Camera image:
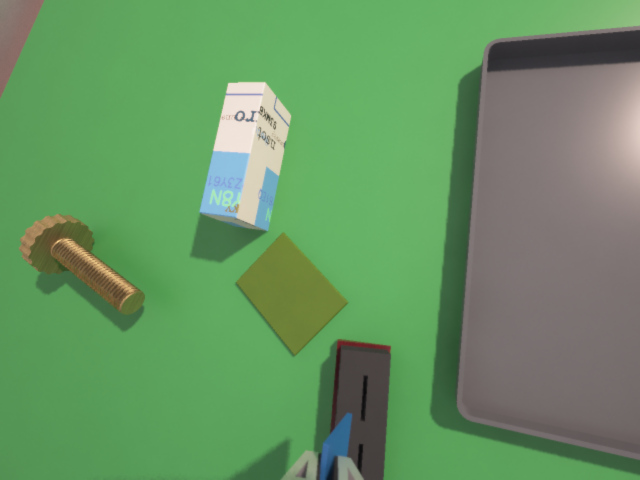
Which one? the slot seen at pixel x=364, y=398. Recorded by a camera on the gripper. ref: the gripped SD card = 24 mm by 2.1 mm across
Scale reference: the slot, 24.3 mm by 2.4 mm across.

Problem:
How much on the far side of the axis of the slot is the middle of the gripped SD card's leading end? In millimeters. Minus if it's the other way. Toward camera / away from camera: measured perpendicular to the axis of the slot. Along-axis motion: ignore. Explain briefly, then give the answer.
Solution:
Leading end at (346, 441), slot at (364, 398)
Gap along the axis ≈ 43.5 mm
Pushed straight in, it lands at (343, 408)
Its miss has a component of 7.2 px away from the camera
Scale that way ≈ 1.9 px/mm
Offset = 7.2 / 1.9 = 3.8 mm
Answer: 3.8

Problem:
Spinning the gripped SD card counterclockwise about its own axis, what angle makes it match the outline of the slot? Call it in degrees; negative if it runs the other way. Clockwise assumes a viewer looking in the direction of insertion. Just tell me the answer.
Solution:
3

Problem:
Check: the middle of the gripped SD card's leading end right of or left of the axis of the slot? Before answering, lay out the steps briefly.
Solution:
Leading end at (346, 441), slot at (364, 398)
Gap along the axis ≈ 43.5 mm
Pushed straight in, it lands at (343, 408)
Its miss has a component of 21.8 px left
Scale that way ≈ 1.8 px/mm
Offset = 21.8 / 1.8 = 12.1 mm
Answer: Left

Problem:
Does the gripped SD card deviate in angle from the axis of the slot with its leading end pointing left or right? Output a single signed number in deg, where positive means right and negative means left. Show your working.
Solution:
Leading end at (346, 441)
30 mm back along its center line: (323, 476)
If it were straight, that would be at (349, 476)
The difference has a component of 26.2 px left
At about 2.82 px/mm, that's 26.2 / 2.82 = 9.3 mm
Its tail end leans asin(9.3 / 30) = 18° that way, so its leading end points right
Answer: 18

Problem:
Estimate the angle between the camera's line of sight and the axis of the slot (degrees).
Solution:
16°

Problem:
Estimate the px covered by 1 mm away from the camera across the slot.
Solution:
1.9

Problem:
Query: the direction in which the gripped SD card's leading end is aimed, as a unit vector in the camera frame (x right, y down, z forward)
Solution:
[0.35, 0.11, 0.93]
